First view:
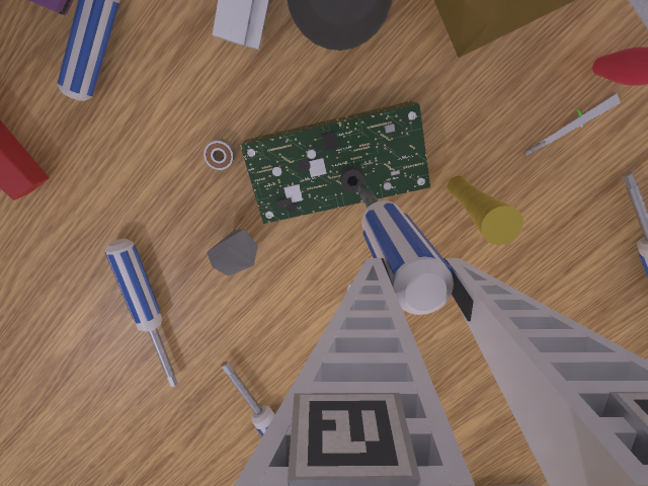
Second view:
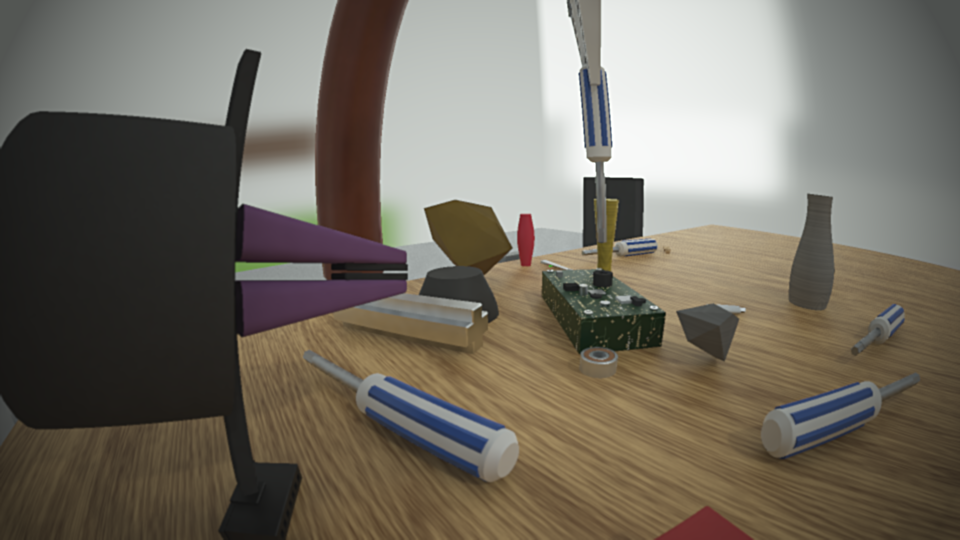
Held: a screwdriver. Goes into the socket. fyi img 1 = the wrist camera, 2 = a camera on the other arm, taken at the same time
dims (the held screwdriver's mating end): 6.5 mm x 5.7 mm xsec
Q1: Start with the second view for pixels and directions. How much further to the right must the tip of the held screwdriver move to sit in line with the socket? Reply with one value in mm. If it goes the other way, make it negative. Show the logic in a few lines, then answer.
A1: Tip at [602, 242], socket at [603, 272]
Gap along the axis ≈ 20.2 mm
Pushed straight in, it lands at [600, 271]
Its miss has a component of 2.3 px to the left
Scale that way ≈ 1.42 px/mm
Offset = 2.3 / 1.42 = 1.6 mm
Final answer: 1.6
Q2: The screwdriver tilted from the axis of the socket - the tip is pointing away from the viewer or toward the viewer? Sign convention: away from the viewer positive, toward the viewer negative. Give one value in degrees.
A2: -2
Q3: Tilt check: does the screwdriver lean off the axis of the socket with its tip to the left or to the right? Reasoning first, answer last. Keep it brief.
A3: Tip at [602, 242]
50 mm back along its center line: [599, 169]
If it were straight, that would be at [602, 169]
The difference has a component of 3.0 px to the left
At about 1.46 px/mm, that's 3.0 / 1.46 = 2.1 mm
Its back end leans asin(2.1 / 50) = 2° that way, so its tip points to the right
Final answer: Right
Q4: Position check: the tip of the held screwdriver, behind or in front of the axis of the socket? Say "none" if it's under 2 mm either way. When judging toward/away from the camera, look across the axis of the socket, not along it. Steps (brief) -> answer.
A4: The second view: tip at [602, 242], socket at [603, 272]
The first view: tip at [362, 188], socket at [352, 181]
Let g be the gap along the axis, d the offset away from the second view's camera, and s the offset to the right in the second view
s ≈ -1.6 mm
In the second view it looks 20.5 mm out along the axis: 0.97 g + 0.23 d = 20.5
In the first view it looks 4.2 mm across the axis (right is positive): 0.9 d - 0.43 s = 4.2
Solving: g = 20.2 mm, d = 3.9 mm
Final answer: Behind
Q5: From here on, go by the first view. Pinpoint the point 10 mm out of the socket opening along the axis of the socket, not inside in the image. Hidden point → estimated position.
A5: [354, 185]
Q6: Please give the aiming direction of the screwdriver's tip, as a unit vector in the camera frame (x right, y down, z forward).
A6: [-0.06, -0.36, 0.93]
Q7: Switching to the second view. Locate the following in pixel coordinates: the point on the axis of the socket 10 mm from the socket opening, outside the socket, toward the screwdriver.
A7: [603, 258]
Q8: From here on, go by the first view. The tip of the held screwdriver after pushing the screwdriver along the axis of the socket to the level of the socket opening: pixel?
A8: [359, 179]
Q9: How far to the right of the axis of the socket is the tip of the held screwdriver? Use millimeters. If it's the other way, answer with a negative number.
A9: 4.2
